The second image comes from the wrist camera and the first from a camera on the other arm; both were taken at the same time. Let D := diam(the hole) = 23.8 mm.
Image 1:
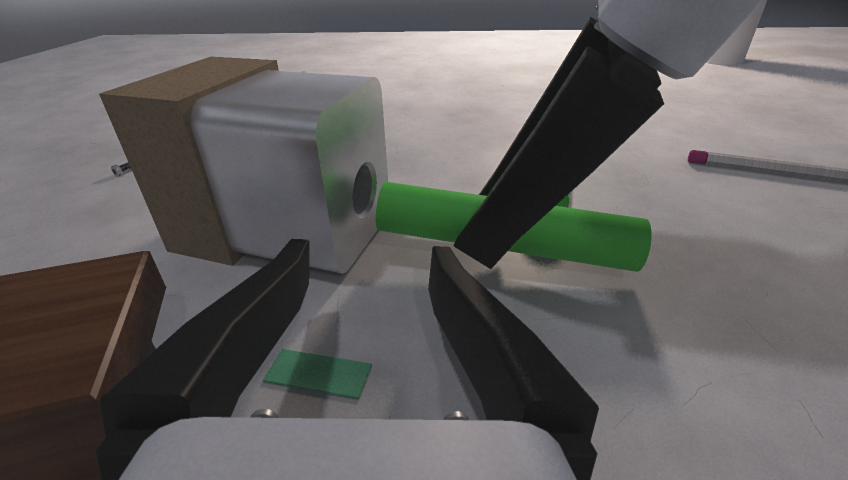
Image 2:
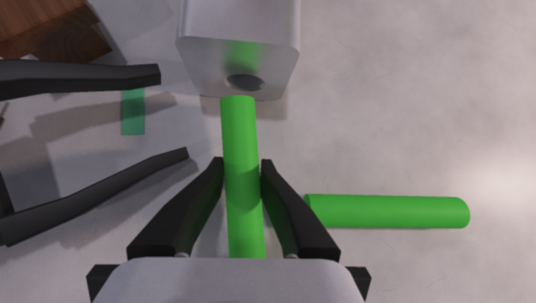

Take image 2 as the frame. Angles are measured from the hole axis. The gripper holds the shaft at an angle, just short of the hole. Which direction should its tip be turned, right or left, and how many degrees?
Right, 6.9 degrees
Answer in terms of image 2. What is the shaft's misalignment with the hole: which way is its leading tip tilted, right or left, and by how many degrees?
Left, 6.9 degrees
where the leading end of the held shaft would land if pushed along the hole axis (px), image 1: (362,203)
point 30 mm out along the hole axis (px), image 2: (242,126)
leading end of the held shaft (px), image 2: (237,100)
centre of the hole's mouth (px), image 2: (244,83)
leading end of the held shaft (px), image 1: (382,206)
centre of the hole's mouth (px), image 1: (365,190)
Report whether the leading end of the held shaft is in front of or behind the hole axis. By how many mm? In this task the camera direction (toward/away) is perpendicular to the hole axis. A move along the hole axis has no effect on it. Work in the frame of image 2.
4.8 mm behind
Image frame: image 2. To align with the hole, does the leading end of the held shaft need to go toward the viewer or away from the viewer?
toward
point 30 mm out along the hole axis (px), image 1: (424,198)
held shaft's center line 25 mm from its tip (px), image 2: (239,136)
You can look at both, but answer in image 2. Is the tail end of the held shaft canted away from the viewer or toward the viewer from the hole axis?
away
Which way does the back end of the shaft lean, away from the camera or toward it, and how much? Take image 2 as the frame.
Away from the camera, 4.1 degrees.
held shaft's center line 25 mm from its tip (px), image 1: (434,214)
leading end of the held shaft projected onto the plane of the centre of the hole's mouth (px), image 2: (238,85)
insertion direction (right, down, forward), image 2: [0.04, -0.99, 0.16]
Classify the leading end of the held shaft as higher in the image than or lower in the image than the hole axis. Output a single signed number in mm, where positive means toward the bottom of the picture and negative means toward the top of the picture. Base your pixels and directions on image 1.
6.4
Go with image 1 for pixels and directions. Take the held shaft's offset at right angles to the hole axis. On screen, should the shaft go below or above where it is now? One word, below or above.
above
